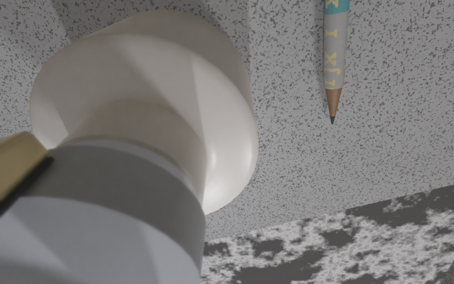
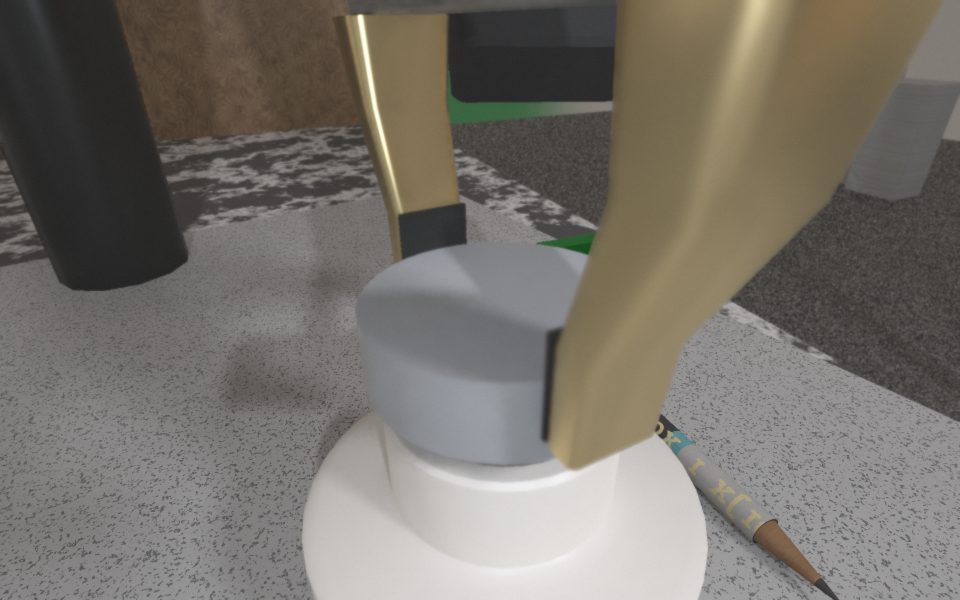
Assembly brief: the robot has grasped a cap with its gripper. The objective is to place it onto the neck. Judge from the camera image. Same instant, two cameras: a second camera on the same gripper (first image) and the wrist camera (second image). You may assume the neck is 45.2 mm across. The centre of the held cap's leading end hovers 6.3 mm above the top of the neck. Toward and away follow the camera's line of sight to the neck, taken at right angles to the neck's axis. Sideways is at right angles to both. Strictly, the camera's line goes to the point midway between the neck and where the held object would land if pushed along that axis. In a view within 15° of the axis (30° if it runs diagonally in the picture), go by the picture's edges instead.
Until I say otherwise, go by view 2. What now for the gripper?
It's lined up and straight, so guide it straight on.
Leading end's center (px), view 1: (114, 219)
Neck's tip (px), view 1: (123, 202)
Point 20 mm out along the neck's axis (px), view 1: (90, 271)
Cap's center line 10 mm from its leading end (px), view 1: (97, 255)
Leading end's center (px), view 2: (501, 366)
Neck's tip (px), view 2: (501, 393)
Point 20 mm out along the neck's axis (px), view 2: (502, 300)
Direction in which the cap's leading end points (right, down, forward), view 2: [0.02, 0.88, 0.48]
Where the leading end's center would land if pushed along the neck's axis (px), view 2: (500, 393)
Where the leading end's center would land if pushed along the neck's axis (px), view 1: (122, 201)
